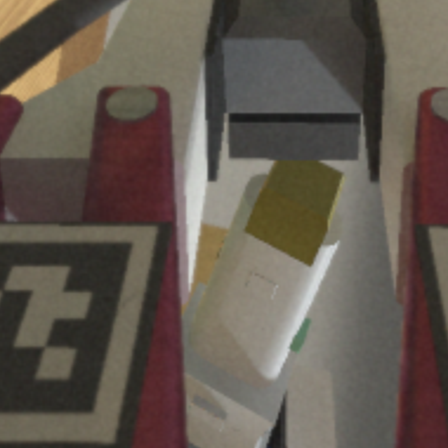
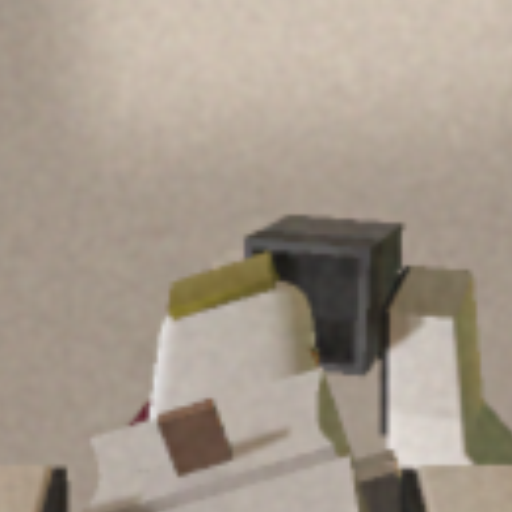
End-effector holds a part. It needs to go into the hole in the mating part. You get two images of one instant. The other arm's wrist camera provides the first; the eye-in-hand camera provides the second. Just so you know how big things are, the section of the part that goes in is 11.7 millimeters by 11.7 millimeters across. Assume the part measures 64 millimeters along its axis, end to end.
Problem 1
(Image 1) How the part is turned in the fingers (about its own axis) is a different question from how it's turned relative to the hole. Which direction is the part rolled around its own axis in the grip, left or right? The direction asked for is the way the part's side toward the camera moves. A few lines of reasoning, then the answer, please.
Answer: Across its tip, its midline runs from (276, 164) to (336, 195)
Square in the fingers, that would run from (274, 172) to (337, 187)
So it's rolled about 19° left
So: Left

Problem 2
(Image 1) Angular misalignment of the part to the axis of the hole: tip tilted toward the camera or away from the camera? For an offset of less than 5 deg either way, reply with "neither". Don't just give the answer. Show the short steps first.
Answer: Tip at (306, 179)
50 mm back along its center line: (217, 388)
If it were straight, that would be at (302, 346)
The difference has a component of 52.9 px toward the camera
At about 6.04 px/mm, that's 52.9 / 6.04 = 8.8 mm
Its rear end leans asin(8.8 / 50) = 10° that way, so its tip points away from the camera
So: Away

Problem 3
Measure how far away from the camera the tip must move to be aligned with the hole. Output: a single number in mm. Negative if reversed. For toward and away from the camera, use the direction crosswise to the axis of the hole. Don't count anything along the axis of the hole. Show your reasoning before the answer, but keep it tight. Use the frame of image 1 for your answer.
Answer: Image 1: tip at (306, 179), hole at (294, 105)
Image 2: tip at (236, 307), hole at (303, 306)
Let g be the gap along the axis, d the offset away from image 1's camera, and s the offset to the right in image 1
s ≈ 2.0 mm
In image 1 it looks 11.0 mm out along the axis: 0.63 g - 0.78 d + 0.01 s = 11.0
In image 2 it looks -4.7 mm across the axis (down is positive): -0.75 d - 0.66 s = -4.7
Solving: g = 23.0 mm, d = 4.5 mm
So: -4.5

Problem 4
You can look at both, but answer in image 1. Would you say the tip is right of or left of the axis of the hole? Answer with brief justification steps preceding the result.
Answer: Tip at (306, 179), hole at (294, 105)
Gap along the axis ≈ 22.9 mm
Pushed straight in, it lands at (308, 80)
Its miss has a component of 13.7 px right
Scale that way ≈ 6.97 px/mm
Offset = 13.7 / 6.97 = 2.0 mm
So: Right

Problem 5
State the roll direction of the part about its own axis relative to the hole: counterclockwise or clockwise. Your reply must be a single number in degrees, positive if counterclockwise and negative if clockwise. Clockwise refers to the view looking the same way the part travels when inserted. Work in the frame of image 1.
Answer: 19
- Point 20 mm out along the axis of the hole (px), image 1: (293, 194)
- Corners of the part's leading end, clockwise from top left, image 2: (178, 281), (265, 254), (293, 333), (208, 360)
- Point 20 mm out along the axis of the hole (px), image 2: (259, 341)
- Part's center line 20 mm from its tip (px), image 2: (236, 384)
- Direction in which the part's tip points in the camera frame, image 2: [-0.03, -0.29, 0.96]
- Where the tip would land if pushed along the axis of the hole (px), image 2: (290, 271)

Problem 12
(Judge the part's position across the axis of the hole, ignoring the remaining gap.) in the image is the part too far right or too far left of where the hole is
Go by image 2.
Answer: too far left

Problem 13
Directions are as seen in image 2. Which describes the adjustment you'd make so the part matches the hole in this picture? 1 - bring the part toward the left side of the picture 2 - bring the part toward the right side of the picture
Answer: 2

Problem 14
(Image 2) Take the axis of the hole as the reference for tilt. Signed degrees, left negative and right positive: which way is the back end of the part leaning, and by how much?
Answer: +17°

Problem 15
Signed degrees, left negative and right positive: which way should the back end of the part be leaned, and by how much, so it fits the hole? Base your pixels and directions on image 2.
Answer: -17°

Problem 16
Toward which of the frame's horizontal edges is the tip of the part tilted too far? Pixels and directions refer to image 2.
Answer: Toward the top edge

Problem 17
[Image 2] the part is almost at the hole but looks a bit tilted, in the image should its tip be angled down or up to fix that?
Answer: its tip should be angled down.
